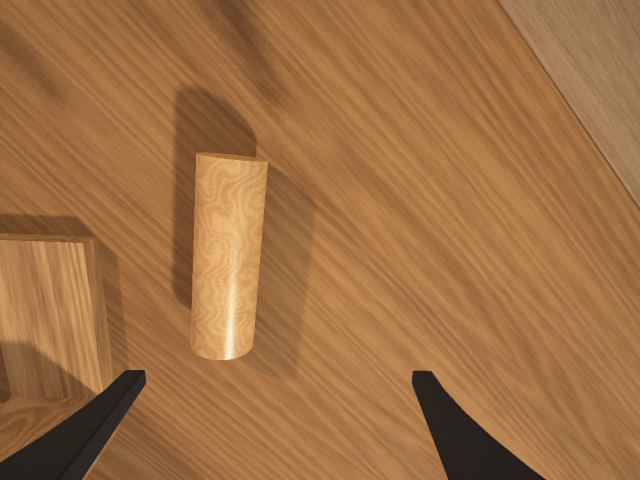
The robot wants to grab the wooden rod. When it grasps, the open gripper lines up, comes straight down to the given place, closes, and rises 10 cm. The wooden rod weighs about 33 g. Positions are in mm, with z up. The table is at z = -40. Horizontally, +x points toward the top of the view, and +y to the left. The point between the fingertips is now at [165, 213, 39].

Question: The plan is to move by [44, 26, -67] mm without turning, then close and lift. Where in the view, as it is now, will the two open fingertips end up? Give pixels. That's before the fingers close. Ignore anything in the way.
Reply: [141, 189] and [318, 190]

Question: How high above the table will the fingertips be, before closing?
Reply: 12 mm

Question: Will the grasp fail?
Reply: No.
